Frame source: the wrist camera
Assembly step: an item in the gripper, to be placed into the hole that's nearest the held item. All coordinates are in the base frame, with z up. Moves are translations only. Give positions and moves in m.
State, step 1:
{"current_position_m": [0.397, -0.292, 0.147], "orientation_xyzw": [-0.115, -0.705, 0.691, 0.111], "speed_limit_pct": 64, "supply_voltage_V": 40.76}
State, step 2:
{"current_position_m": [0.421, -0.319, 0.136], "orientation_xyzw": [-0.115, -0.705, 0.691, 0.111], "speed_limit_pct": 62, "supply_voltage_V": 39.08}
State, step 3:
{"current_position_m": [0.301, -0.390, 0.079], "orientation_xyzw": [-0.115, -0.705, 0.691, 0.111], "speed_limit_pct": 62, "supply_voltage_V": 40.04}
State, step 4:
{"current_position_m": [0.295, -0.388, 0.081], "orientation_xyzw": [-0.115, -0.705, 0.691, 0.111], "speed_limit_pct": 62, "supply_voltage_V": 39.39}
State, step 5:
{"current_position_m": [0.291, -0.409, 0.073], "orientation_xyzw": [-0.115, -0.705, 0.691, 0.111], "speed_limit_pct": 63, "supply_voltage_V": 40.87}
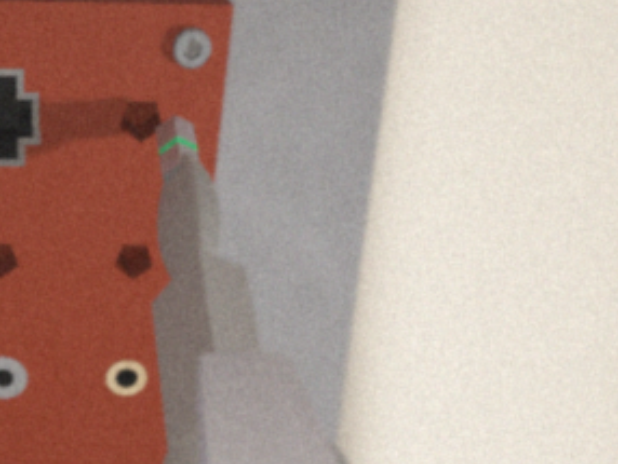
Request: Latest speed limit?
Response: 63%
